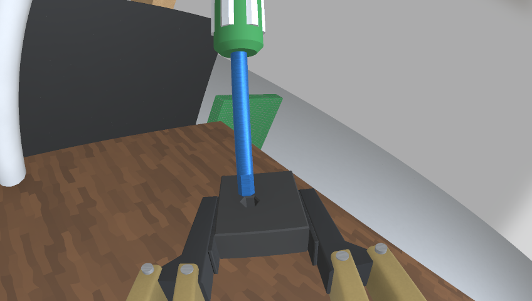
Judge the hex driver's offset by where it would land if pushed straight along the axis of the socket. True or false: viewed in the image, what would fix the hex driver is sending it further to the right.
True
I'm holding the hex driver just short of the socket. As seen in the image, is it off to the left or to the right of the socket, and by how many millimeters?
To the left, 1 mm
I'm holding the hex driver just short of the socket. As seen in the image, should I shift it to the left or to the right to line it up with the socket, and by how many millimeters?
To the right, 1 mm
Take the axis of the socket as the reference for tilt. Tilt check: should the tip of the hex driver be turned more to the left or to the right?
right
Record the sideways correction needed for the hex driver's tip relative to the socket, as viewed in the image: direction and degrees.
Right, 2°
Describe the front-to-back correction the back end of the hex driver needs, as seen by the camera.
Leaning toward the camera
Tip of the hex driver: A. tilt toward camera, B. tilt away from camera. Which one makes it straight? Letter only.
B
